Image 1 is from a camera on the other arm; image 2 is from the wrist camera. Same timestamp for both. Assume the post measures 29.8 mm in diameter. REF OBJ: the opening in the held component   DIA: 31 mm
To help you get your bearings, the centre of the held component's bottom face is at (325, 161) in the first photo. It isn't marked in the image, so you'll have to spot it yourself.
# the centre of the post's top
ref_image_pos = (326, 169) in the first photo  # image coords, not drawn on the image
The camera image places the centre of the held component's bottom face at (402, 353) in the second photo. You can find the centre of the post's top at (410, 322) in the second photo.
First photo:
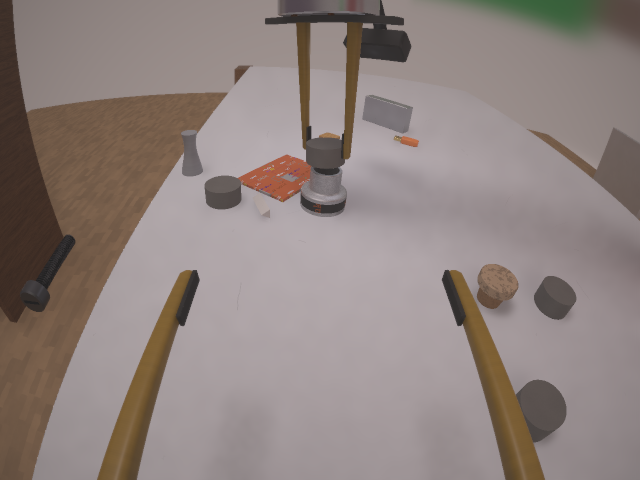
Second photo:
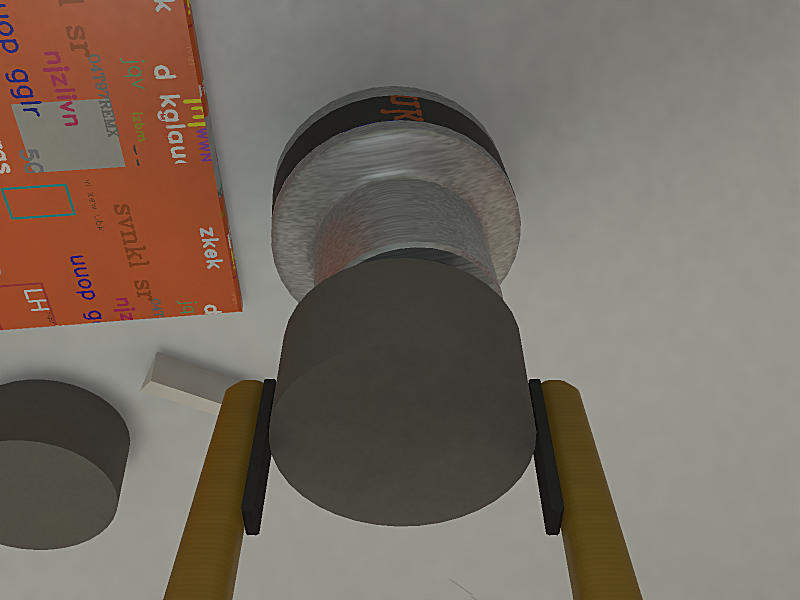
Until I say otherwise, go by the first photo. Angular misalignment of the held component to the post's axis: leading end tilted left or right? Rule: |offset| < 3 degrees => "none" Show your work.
Leading end at (325, 161)
10 mm back along its center line: (325, 151)
If it were straight, that would be at (326, 151)
The difference has a component of 0.9 px left
At about 1.11 px/mm, that's 0.9 / 1.11 = 0.8 mm
Its back end leans asin(0.8 / 10) = 5° that way, so its leading end points right
So: Right

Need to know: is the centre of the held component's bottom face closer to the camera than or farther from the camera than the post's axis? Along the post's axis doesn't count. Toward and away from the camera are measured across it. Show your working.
The first photo: leading end at (325, 161), post at (326, 169)
The second photo: leading end at (402, 353), post at (410, 322)
Let g be the gap along the axis, d the offset away from the first photo's camera, and s the offset to the right in the first photo
s ≈ -1.7 mm
In the first photo it looks 6.8 mm out along the axis: 0.9 g + 0.43 d = 6.8
In the second photo it looks 4.3 mm out along the axis: 0.64 g - 0.7 d - 0.3 s = 4.3
Solving: g = 7.1 mm, d = 1.0 mm
So: Farther

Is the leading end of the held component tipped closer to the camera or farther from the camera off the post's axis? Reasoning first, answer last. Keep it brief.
If it were straight, the held component would be seen about 66° from end-on
It's seen about 69° from end-on
Its back end leans 69 - 66 = 3° farther from the camera, so its leading end points closer to the camera
So: Closer

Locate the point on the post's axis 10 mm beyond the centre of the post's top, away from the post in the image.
(327, 159)

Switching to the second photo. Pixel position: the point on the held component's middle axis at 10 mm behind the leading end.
(402, 401)

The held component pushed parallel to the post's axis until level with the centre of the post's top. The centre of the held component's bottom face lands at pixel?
(397, 323)

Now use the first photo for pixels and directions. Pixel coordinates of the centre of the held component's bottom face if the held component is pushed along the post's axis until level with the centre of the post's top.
(324, 168)
